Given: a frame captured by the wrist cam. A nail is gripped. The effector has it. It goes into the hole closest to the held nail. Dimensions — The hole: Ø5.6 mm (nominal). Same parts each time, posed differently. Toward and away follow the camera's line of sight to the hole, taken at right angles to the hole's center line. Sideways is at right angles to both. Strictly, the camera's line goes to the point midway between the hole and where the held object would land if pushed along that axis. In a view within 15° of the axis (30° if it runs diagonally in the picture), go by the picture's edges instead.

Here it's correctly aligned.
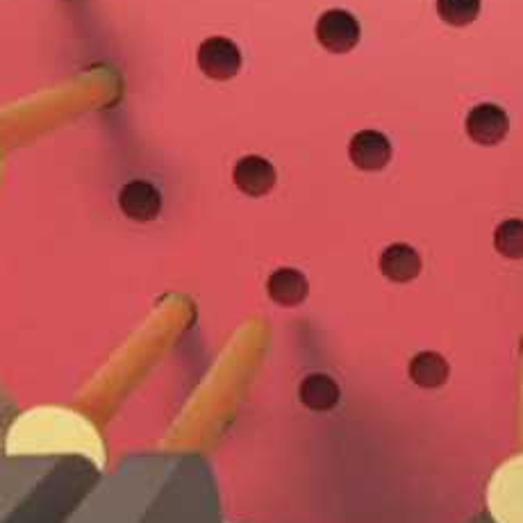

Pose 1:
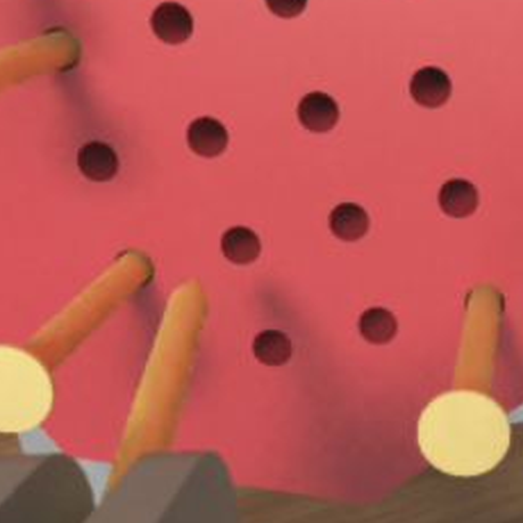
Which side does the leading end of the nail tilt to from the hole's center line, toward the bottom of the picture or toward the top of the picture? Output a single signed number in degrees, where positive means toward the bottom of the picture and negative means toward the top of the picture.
-6

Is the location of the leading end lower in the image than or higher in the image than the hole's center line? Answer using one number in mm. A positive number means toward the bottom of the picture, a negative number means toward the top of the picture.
-1.9

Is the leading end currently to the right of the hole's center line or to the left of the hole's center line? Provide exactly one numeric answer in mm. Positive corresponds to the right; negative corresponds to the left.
-0.1
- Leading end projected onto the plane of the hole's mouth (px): (238, 231)
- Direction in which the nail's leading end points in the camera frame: [-0.12, -0.41, 0.90]

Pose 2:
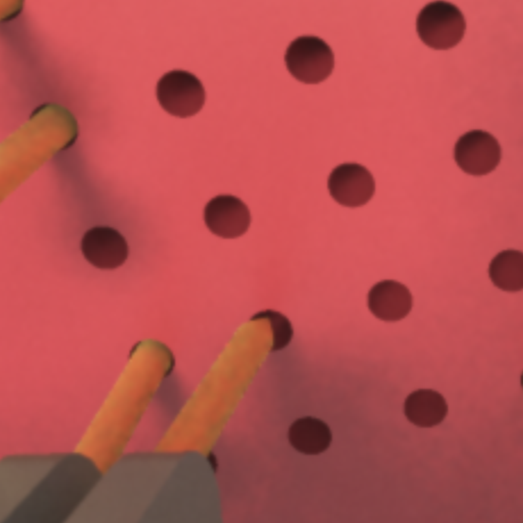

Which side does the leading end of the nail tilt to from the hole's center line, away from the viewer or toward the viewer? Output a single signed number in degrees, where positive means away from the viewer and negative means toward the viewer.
4

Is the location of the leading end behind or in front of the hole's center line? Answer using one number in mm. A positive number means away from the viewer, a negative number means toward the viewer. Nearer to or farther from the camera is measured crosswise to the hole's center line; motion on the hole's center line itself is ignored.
-1.3

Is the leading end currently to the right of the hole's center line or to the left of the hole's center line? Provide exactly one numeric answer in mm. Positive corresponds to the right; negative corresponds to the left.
-0.9
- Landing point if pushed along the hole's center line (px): (267, 319)
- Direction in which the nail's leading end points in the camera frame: [0.01, -0.31, 0.95]

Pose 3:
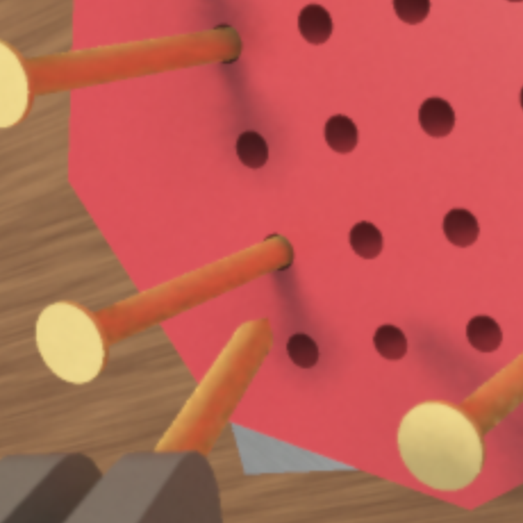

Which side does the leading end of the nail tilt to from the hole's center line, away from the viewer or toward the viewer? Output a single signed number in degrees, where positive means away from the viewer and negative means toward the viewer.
19

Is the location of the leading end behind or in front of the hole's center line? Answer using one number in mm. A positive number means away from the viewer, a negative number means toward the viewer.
-1.0

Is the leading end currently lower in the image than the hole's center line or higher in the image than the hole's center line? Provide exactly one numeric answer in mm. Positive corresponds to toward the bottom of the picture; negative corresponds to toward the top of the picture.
3.6
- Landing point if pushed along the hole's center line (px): (382, 260)
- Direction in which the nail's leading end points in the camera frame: [0.01, -0.31, 0.95]

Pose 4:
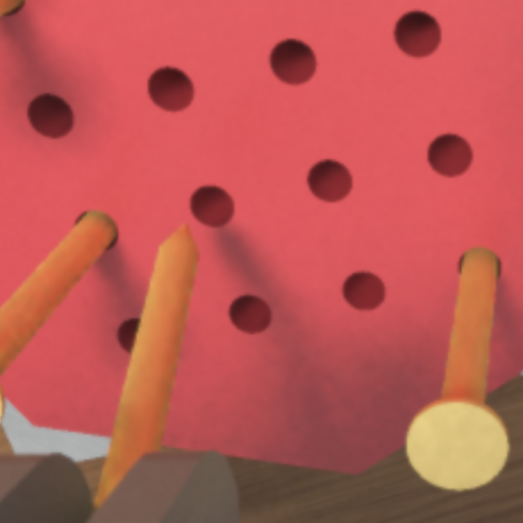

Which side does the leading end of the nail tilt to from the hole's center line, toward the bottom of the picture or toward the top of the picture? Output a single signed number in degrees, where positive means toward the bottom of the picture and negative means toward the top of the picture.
-8

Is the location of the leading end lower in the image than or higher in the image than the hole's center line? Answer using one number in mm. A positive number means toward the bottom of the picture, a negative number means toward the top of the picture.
-1.3

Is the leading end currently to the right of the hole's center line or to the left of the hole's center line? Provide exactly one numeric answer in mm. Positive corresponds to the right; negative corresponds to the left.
-0.6
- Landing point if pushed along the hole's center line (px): (205, 196)
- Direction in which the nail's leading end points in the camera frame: [-0.12, -0.53, 0.84]

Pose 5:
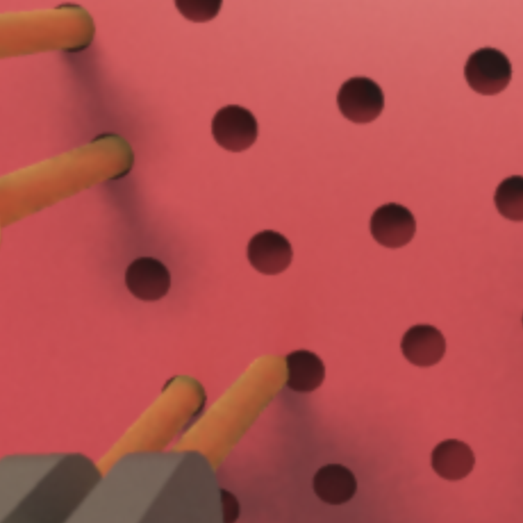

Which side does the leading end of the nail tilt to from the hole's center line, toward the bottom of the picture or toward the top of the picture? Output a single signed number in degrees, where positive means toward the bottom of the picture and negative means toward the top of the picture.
2

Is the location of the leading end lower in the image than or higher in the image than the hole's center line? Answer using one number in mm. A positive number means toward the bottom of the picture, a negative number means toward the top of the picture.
-1.7

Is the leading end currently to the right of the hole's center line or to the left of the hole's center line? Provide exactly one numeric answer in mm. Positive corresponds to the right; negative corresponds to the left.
-2.4
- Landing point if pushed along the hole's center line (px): (282, 357)
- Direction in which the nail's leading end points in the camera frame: [0.03, -0.22, 0.98]

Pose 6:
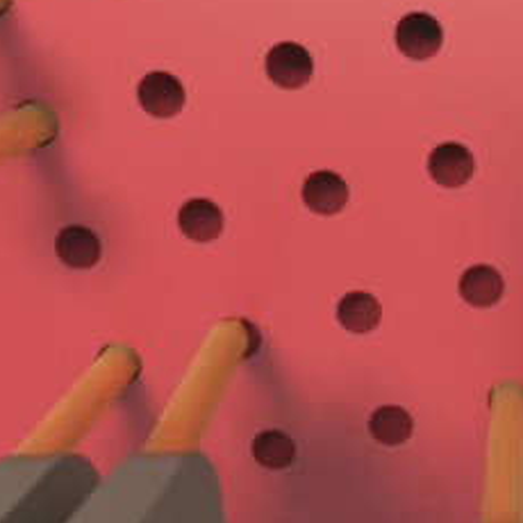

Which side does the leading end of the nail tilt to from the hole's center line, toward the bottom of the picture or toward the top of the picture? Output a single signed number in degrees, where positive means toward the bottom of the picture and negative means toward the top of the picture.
0

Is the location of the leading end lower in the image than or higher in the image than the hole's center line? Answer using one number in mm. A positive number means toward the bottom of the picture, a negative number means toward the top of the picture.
-2.3
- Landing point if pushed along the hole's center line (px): (238, 320)
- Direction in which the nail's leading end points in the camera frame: [-0.05, -0.31, 0.95]

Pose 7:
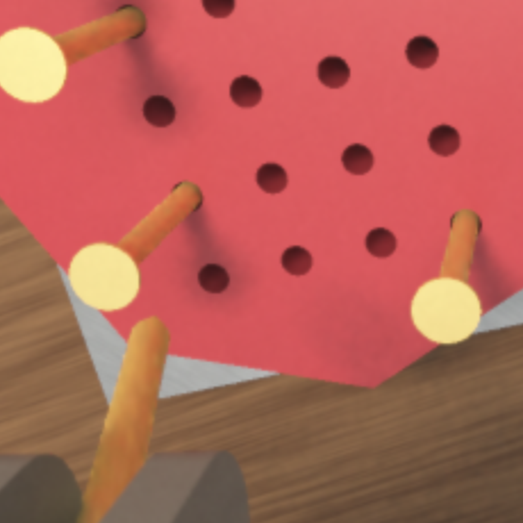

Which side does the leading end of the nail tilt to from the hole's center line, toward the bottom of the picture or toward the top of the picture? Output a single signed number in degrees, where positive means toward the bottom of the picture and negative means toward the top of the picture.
1

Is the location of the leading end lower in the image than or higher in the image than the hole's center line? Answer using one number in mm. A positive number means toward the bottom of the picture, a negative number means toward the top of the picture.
-0.4

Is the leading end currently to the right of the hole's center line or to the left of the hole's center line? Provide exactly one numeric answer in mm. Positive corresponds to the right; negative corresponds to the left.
0.3
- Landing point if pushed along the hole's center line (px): (273, 175)
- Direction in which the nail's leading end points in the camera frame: [-0.20, -0.32, 0.93]
